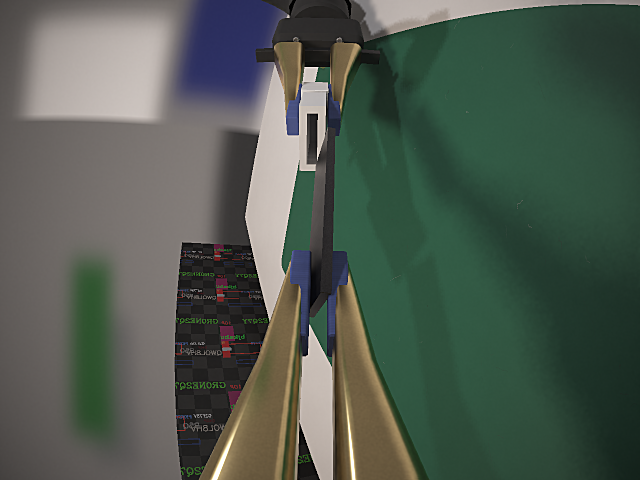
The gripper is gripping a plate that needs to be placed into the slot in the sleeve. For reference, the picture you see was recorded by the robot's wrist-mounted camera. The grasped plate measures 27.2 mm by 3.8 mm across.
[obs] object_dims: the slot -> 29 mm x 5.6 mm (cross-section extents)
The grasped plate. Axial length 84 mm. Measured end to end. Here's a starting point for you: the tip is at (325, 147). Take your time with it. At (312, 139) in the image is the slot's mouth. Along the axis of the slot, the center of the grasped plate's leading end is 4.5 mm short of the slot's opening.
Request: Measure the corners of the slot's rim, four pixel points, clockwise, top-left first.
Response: (306, 113), (317, 113), (316, 164), (306, 164)
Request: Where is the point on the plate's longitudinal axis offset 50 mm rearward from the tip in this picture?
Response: (320, 227)
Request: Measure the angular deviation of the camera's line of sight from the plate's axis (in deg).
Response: 41°
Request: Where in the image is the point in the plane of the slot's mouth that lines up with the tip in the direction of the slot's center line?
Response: (325, 144)
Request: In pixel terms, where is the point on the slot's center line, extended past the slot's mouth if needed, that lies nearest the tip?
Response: (311, 142)
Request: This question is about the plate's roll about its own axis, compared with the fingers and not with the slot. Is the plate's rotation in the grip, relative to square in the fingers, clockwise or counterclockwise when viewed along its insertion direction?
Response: Clockwise
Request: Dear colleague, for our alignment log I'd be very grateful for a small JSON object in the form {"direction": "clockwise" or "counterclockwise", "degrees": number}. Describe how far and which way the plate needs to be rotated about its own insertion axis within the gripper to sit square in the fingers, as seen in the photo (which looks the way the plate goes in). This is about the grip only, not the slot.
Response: {"direction": "counterclockwise", "degrees": 12}
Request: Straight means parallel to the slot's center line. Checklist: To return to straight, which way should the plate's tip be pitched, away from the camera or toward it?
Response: The tip should be pitched 19° away from the camera.
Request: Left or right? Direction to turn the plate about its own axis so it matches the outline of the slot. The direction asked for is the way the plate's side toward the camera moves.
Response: Left
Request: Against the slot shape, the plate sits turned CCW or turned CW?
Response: CW
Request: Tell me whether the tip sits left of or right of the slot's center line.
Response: Right
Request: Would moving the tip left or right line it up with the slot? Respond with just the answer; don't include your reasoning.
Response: Left
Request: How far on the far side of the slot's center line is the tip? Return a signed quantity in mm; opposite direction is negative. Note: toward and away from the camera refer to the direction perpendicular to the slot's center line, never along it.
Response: 2.3
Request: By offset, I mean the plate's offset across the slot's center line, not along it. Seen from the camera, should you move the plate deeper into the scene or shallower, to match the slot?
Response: Shallower
